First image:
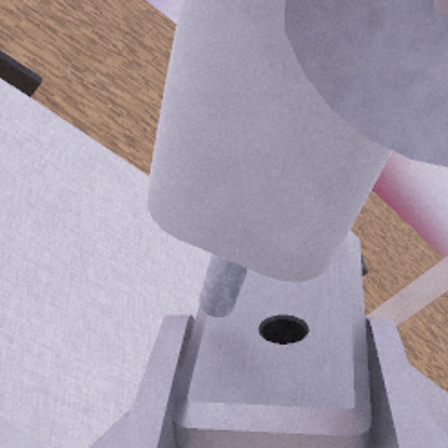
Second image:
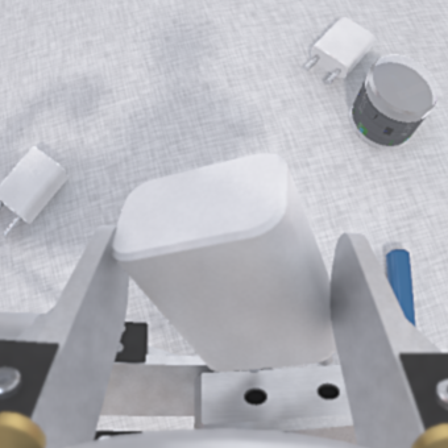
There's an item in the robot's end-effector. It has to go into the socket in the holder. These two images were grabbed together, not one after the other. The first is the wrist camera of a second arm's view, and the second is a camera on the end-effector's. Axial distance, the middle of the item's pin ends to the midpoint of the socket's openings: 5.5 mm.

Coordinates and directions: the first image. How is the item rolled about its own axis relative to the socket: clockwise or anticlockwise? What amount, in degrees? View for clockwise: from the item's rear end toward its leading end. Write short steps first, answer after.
Across its leading end, its midline runs from [227, 243] to [257, 256]
Matched to the socket, that would run from [226, 246] to [258, 254]
So it's rolled about 12° clockwise
Answer: clockwise, 12 degrees
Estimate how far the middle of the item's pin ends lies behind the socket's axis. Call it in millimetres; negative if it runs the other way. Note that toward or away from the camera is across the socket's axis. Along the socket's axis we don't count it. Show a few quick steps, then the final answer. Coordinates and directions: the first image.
The first image: leading end at [242, 250], socket at [287, 287]
The second image: leading end at [290, 363], socket at [292, 394]
Let g be the gap along the axis, d the offset away from the first image's camera, and s the offset to the right in the first image
s ≈ -5.9 mm
In the first image it looks 4.8 mm out along the axis: 0.85 g + 0.53 d + 0.02 s = 4.8
In the second image it looks -1.2 mm across the axis (right is positive): 0.97 d + 0.26 s = -1.2
Solving: g = 5.6 mm, d = 0.3 mm
Answer: 0.3
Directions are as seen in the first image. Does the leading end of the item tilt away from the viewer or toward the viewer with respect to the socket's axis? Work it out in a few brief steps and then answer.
If it were straight, the item would be seen about 61° from end-on
It's seen about 40° from end-on
Its rear end leans 61 - 40 = 21° toward the viewer, so its leading end points away from the viewer
Answer: away
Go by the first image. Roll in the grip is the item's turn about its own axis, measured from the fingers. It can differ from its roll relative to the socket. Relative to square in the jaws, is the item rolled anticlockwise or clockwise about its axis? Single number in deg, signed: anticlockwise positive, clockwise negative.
-5
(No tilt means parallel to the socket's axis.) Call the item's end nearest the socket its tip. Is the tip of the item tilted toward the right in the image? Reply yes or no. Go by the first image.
no
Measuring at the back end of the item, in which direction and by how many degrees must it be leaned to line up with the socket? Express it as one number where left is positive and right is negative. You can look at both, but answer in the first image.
+14°
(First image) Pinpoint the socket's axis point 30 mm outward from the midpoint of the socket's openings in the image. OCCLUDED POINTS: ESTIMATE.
[292, 64]
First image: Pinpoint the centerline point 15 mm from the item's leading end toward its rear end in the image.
[270, 169]
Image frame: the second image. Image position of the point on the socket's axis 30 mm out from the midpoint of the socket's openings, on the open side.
[298, 299]
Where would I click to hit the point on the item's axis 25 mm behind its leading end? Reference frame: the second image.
[259, 311]
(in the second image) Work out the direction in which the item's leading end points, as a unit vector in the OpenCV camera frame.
[0.35, 0.57, 0.74]
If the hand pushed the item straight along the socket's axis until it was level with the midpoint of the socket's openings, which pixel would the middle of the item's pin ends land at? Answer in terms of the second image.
[289, 378]
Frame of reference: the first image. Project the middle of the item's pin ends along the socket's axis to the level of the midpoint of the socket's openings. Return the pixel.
[243, 286]
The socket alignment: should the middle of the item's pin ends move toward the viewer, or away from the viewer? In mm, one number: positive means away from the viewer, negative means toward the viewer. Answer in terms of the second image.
-5.8
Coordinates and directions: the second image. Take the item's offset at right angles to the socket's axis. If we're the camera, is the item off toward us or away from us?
away from us
